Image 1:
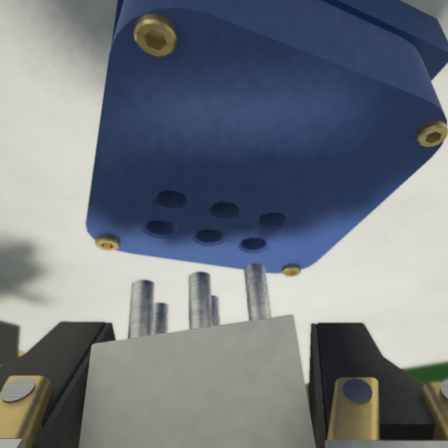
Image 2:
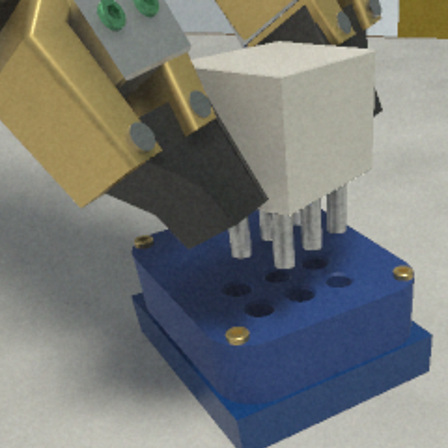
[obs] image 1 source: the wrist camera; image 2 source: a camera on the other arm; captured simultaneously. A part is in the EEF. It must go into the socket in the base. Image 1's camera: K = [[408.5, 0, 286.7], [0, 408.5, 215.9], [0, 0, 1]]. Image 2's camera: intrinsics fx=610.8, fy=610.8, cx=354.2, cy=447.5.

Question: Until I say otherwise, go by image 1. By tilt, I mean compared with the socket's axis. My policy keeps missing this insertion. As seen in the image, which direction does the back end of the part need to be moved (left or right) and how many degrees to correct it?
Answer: Left, 4 degrees
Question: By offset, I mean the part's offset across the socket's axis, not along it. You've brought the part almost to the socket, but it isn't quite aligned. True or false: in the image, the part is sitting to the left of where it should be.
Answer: True
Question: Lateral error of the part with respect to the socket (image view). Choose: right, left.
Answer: Left
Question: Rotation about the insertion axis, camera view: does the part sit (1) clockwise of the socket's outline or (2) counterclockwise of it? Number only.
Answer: 2
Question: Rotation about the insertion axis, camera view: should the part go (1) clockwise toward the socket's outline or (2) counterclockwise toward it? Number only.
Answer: 1
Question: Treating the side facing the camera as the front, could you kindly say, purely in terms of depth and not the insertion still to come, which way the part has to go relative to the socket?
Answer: Toward the front
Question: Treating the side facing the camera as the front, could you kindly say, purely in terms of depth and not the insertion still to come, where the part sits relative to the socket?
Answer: Behind it
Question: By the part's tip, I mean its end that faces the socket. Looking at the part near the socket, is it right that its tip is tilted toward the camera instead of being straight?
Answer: No
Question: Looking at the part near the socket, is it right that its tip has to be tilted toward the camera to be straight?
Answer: Yes
